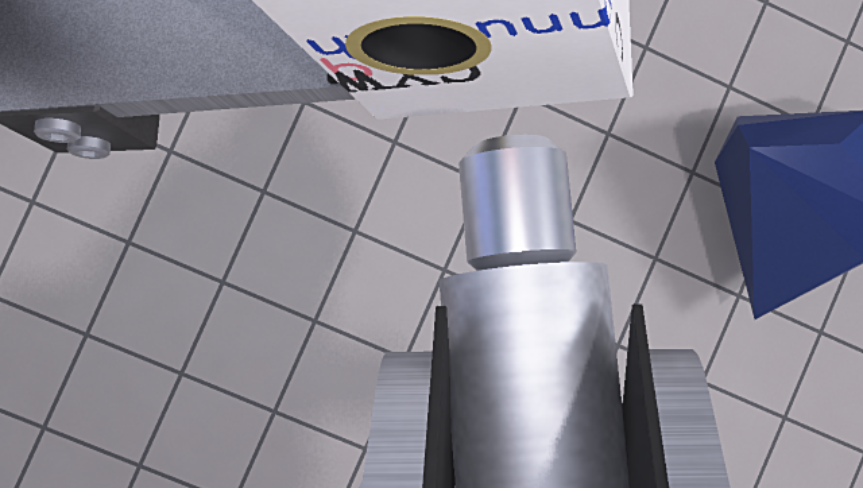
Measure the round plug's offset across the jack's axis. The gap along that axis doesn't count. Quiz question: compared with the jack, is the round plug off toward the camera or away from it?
Away from it

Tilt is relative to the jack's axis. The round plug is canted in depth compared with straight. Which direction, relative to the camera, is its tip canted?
Toward the camera

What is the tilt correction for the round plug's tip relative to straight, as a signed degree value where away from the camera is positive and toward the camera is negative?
+5°

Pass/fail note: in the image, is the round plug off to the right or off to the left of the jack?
Off to the right

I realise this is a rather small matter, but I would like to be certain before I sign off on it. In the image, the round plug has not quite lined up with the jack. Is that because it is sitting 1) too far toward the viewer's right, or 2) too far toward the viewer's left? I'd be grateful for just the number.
1

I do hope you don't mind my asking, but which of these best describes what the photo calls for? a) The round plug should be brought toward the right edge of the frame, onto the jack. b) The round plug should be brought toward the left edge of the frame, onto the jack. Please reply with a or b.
b

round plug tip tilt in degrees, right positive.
-5

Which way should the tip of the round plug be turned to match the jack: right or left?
Right
